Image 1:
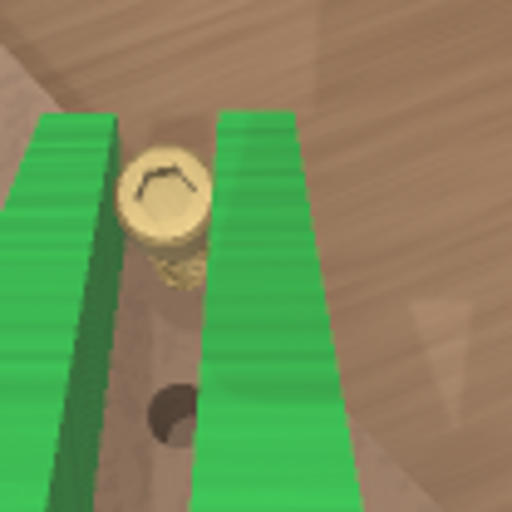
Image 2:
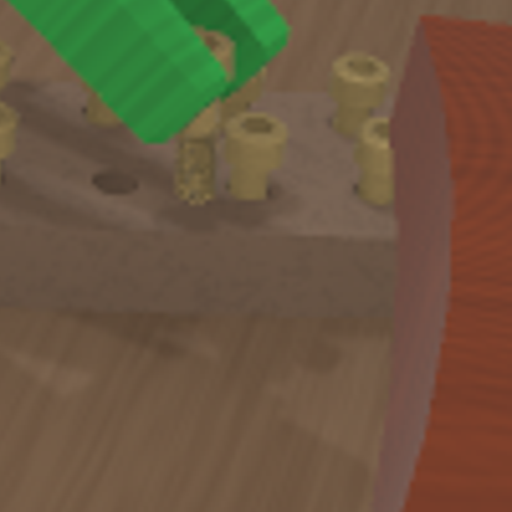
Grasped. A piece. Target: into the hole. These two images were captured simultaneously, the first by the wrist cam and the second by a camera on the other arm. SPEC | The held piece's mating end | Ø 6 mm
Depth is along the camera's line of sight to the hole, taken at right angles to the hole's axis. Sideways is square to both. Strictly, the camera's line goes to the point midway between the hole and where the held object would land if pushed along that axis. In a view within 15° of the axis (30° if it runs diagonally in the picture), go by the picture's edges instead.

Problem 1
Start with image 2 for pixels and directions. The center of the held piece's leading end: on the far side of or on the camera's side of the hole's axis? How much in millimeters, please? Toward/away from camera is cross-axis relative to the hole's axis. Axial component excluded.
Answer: camera's side, 8.2 mm

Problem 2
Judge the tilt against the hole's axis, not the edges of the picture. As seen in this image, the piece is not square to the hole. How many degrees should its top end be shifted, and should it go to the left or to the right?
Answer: 6.1 degrees, to the right

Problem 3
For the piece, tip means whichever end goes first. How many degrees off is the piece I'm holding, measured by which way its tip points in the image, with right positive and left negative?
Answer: 6.1°

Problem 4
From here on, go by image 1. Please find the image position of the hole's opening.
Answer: (180, 415)

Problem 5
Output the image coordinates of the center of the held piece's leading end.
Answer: (184, 263)

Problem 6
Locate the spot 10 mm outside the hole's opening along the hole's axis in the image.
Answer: (166, 390)

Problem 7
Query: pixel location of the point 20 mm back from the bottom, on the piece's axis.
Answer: (168, 207)

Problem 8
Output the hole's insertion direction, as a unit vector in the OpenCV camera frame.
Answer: [0.07, 0.39, 0.92]

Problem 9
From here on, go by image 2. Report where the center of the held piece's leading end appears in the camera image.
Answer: (196, 192)

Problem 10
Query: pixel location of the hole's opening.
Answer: (115, 183)

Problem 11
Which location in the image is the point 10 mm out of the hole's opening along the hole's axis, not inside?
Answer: (122, 125)

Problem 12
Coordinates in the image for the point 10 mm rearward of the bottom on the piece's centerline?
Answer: (197, 132)

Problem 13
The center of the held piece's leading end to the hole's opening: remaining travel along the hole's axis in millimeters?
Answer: 5.5 mm

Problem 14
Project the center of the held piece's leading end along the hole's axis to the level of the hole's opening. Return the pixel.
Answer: (191, 223)

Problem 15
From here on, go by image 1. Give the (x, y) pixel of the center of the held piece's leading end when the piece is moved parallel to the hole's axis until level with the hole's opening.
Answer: (191, 280)
